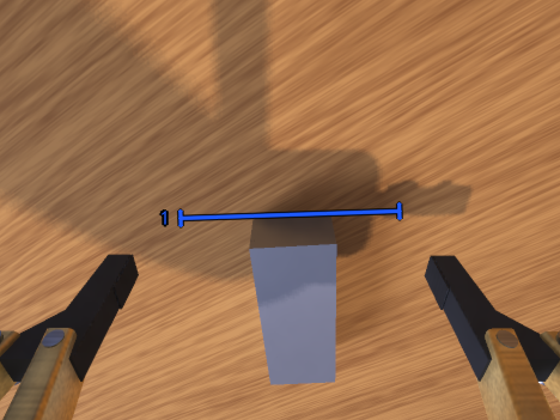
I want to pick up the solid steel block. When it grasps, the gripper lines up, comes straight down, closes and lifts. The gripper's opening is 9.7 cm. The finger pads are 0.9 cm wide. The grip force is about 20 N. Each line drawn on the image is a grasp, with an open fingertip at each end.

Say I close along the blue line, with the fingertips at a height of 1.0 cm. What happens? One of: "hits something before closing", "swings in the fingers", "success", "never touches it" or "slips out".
never touches it
